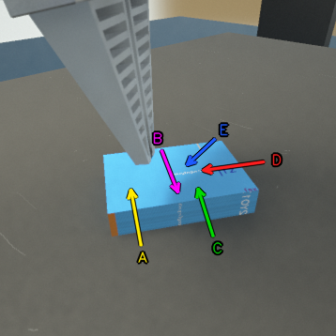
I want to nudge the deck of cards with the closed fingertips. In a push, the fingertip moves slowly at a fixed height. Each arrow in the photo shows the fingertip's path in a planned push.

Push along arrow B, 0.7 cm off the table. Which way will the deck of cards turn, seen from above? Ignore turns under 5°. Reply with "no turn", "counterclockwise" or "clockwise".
no turn
